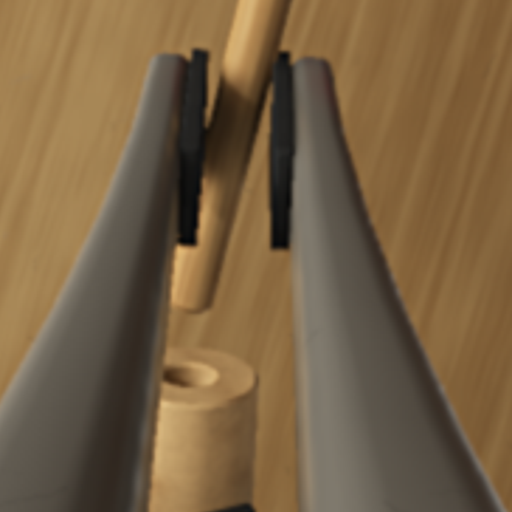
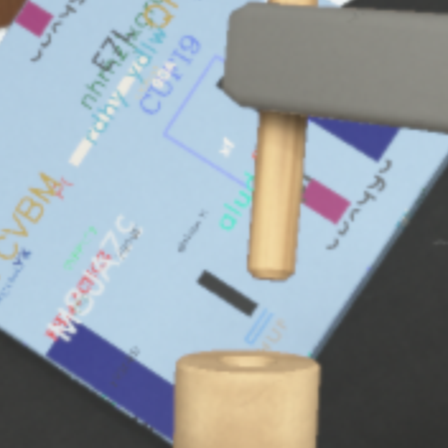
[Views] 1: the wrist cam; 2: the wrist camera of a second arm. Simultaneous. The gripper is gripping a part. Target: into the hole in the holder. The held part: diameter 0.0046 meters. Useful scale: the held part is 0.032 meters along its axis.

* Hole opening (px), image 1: (187, 374)
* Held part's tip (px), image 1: (187, 307)
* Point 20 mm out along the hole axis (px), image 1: (194, 180)
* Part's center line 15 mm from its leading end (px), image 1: (225, 159)
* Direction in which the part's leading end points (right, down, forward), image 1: [-0.22, 0.91, 0.35]
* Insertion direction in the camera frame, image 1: [-0.01, 0.93, 0.38]
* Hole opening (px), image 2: (247, 360)
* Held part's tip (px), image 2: (270, 279)
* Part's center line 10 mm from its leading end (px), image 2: (279, 170)
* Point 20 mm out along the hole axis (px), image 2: (255, 145)
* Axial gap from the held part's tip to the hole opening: 8.0 mm
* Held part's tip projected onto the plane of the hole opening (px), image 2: (266, 363)
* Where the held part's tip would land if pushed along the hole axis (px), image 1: (184, 383)

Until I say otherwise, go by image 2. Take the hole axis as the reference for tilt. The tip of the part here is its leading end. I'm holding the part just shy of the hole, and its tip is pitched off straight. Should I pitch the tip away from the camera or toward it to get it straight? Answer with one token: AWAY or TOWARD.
AWAY

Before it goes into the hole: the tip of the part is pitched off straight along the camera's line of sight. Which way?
Toward the lens

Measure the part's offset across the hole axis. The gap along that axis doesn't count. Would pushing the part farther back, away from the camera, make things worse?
No

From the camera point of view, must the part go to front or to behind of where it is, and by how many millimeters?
To behind, 1.1 mm

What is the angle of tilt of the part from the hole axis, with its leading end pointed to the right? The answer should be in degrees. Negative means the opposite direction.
-3

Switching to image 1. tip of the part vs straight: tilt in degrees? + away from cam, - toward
-2°

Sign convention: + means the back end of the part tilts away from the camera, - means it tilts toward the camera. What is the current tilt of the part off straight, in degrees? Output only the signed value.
+2
